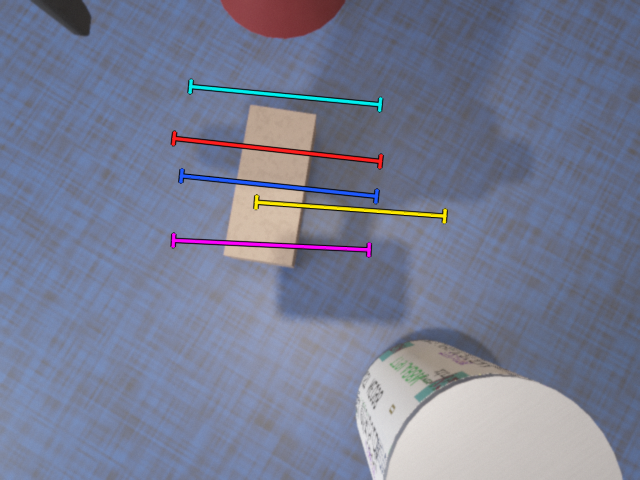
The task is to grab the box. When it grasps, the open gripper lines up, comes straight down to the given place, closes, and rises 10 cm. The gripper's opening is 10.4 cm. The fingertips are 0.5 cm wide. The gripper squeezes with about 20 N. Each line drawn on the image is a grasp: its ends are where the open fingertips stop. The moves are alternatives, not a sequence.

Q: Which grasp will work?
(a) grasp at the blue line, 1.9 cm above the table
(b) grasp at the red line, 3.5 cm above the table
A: (a)

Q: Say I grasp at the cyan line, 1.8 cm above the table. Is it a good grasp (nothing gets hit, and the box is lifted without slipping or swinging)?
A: No.

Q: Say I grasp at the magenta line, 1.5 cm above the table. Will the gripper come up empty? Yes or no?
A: No
